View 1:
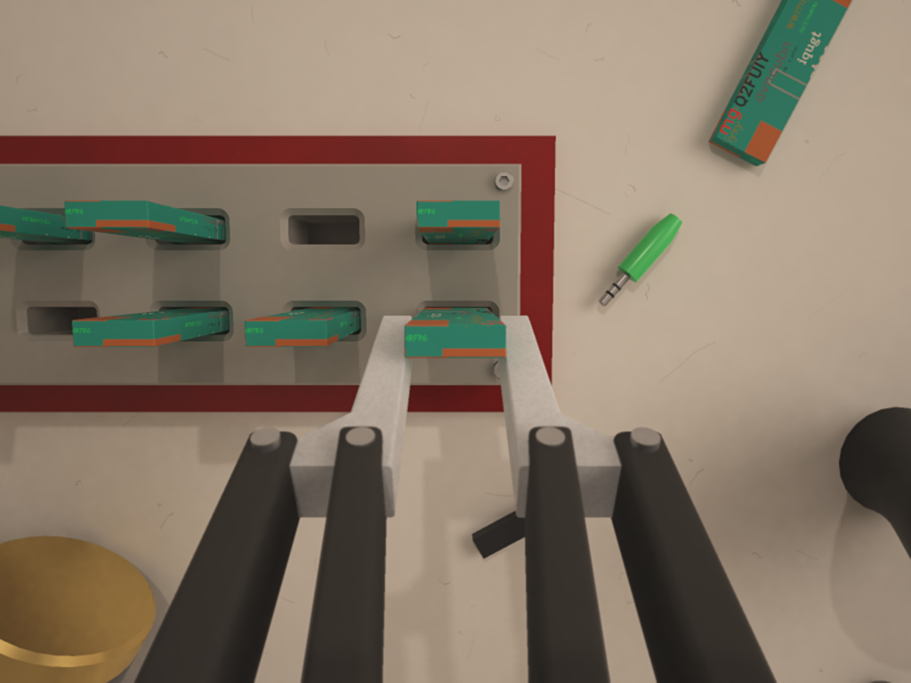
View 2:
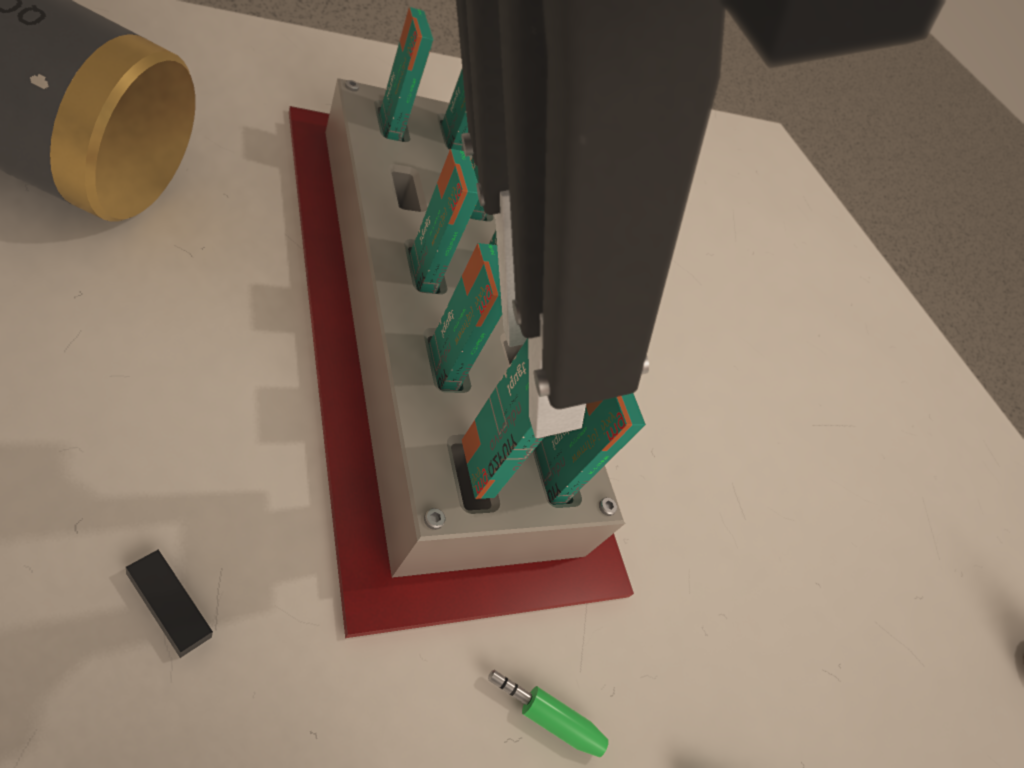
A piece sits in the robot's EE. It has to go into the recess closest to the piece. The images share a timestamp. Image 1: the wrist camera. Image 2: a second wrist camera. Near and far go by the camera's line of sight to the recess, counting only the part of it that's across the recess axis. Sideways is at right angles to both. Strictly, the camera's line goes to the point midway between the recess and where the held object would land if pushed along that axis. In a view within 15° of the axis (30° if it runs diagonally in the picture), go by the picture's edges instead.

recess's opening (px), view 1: (457,321)
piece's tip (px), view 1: (455,318)
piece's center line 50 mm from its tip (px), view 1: (455,332)
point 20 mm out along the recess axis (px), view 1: (457,326)
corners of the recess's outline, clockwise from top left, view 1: (422,306), (493,306), (493,335), (422,335)
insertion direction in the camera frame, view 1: [0.00, -0.10, 0.99]
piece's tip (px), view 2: (477,468)
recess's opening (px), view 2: (473,472)
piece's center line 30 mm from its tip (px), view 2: (516,415)
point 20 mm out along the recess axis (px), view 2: (497,439)
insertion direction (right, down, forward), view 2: [-0.38, 0.56, 0.73]
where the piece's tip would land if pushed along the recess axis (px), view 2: (475,470)
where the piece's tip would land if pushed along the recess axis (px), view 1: (455,317)
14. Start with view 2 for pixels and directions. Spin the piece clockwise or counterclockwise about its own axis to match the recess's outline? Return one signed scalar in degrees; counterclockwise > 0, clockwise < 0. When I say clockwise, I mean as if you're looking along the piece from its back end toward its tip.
0
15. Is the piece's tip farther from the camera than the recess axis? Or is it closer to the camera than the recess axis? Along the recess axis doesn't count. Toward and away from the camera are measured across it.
farther
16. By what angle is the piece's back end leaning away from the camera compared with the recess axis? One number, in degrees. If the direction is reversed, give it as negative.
0
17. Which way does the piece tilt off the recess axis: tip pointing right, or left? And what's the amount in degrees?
0°
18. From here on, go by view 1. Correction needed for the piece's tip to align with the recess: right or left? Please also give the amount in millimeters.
right, 0.6 mm
